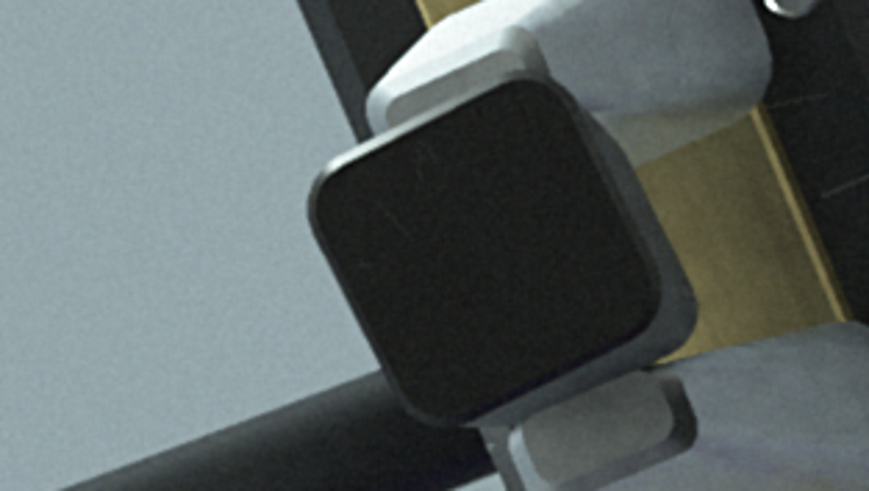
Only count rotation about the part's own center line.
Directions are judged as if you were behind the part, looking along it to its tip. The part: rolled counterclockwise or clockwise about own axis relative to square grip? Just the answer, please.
clockwise

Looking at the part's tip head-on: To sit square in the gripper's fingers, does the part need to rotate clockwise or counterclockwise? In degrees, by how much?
clockwise, 4°

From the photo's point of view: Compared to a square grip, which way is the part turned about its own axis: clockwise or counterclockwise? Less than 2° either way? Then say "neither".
counterclockwise

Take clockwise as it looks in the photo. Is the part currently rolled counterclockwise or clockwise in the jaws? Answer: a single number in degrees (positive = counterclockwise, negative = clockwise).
+4
